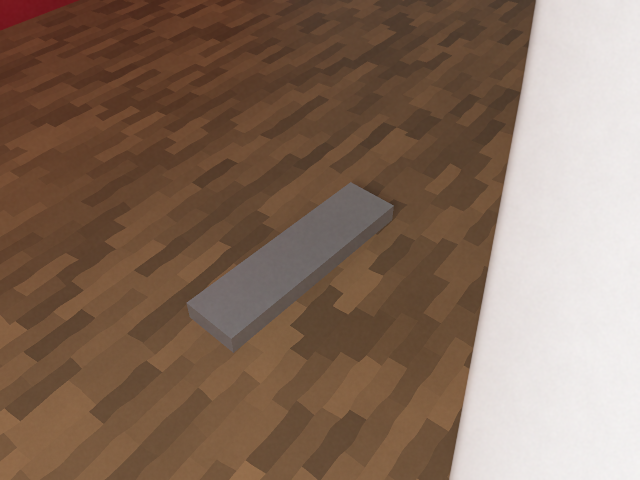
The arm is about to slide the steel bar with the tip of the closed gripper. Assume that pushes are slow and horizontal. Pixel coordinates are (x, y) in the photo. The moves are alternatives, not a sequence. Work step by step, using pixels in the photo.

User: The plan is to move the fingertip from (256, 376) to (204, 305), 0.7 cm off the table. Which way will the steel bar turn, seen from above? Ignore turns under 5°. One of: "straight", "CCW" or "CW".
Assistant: Center of mass: (299, 257)
Looking along the push, its line passes 7.0 cm left of the center of mass.
Pushing on the left turns it clockwise.
Answer: CW

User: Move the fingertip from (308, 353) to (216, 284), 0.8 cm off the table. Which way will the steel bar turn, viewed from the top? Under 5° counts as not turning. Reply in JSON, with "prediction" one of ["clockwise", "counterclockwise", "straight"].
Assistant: Center of mass: (299, 257)
Looking along the push, its line passes 5.3 cm left of the center of mass.
Pushing on the left turns it clockwise.
Answer: {"prediction": "clockwise"}

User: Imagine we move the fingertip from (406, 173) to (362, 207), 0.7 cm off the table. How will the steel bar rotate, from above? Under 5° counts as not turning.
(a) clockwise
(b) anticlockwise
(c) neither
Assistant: Center of mass: (299, 257)
The line of the push goes through the center of mass.
That leaves almost no lever to turn it.
Answer: c

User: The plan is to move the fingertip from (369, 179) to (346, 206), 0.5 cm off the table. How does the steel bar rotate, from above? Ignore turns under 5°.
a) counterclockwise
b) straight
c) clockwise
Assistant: Center of mass: (299, 257)
Looking along the push, its line passes 0.1 cm left of the center of mass.
That leaves almost no lever to turn it.
Answer: b

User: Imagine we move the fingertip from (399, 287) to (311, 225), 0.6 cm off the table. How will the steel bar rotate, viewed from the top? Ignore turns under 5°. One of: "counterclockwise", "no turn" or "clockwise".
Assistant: Center of mass: (299, 257)
Looking along the push, its line passes 2.9 cm right of the center of mass.
Pushing on the right turns it counterclockwise.
Answer: counterclockwise
